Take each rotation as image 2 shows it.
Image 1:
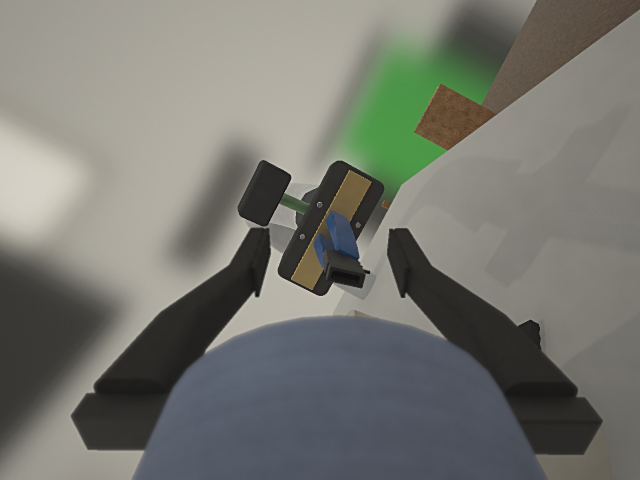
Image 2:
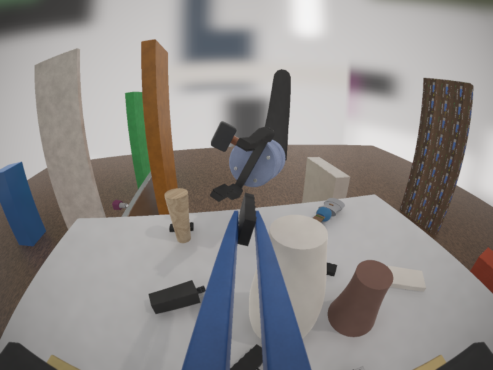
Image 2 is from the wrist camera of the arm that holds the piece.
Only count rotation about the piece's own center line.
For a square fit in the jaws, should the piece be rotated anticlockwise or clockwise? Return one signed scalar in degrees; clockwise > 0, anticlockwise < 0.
-15.0
